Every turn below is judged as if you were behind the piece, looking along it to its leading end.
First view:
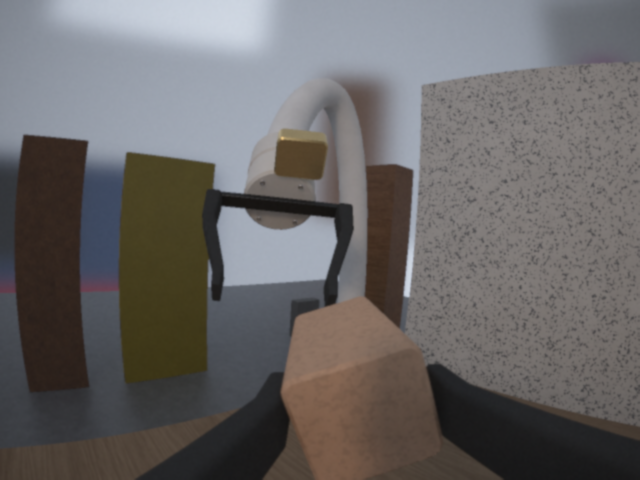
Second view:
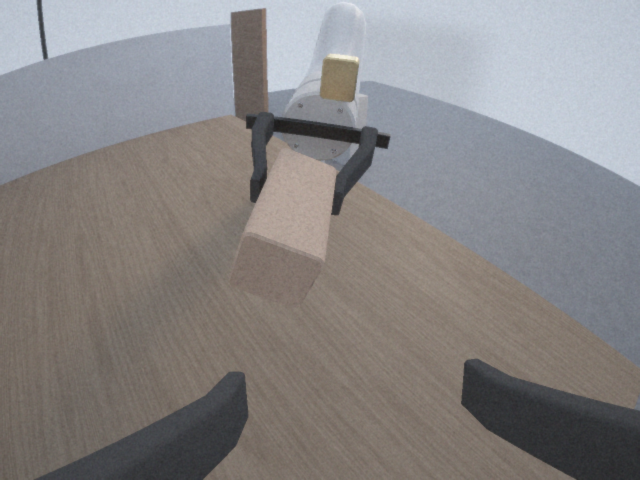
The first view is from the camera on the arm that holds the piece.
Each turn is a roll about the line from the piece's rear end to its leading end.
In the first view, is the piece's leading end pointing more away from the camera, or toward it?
away

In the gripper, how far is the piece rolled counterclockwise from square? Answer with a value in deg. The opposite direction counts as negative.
16

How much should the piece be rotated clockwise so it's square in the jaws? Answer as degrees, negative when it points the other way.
16
